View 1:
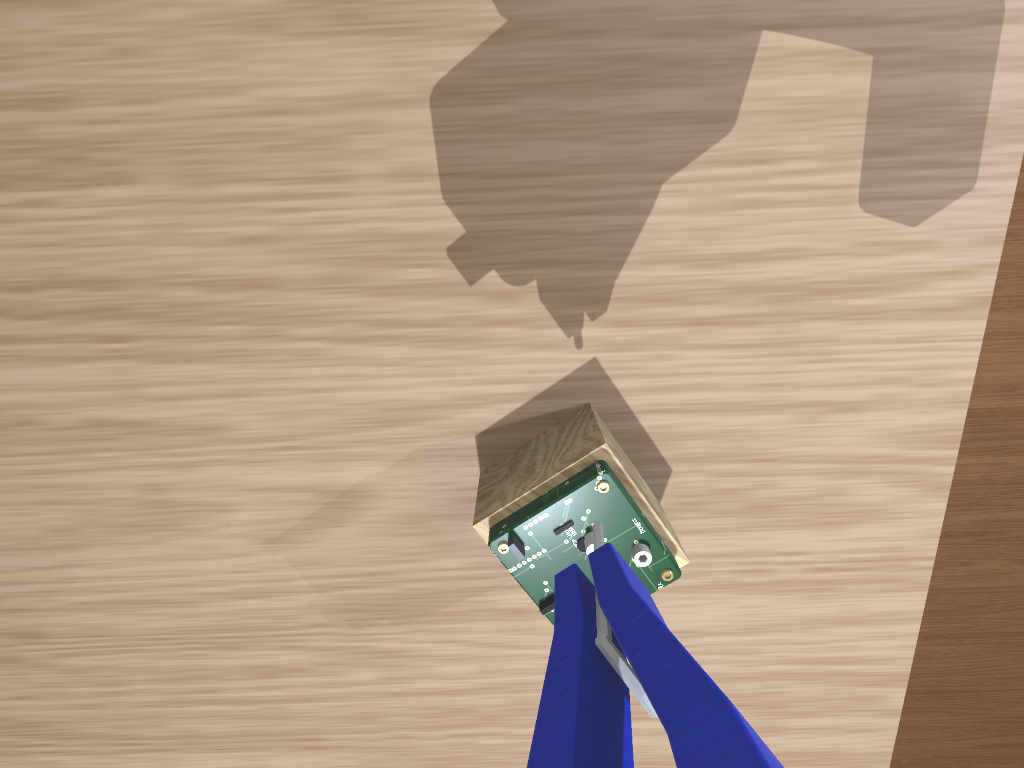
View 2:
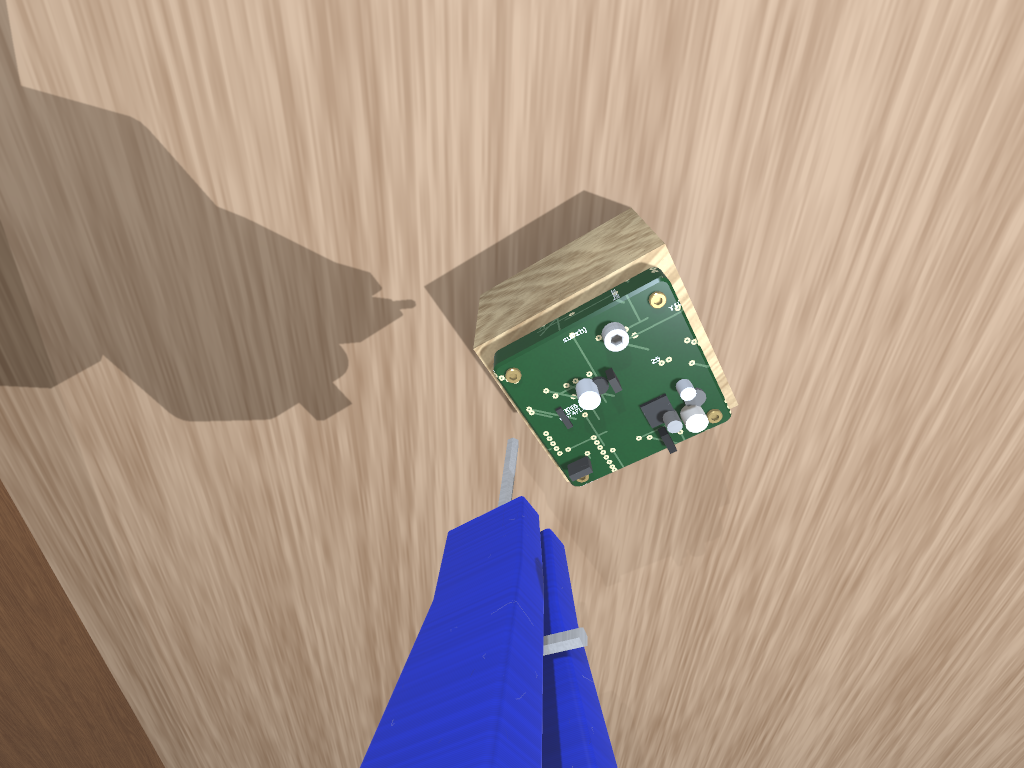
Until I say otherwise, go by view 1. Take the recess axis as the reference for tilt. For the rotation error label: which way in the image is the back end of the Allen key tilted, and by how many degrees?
Left, 5°

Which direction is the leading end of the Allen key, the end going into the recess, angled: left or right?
right

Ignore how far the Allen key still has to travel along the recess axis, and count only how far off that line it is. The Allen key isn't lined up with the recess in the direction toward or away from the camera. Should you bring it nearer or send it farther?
Farther

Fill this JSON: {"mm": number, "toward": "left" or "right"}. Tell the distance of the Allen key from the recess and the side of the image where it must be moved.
{"mm": 11.8, "toward": "right"}

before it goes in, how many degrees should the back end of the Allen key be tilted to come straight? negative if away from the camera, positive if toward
-7°

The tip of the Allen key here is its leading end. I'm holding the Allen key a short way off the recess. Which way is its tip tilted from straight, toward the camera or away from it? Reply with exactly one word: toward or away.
away

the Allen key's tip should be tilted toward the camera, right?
yes
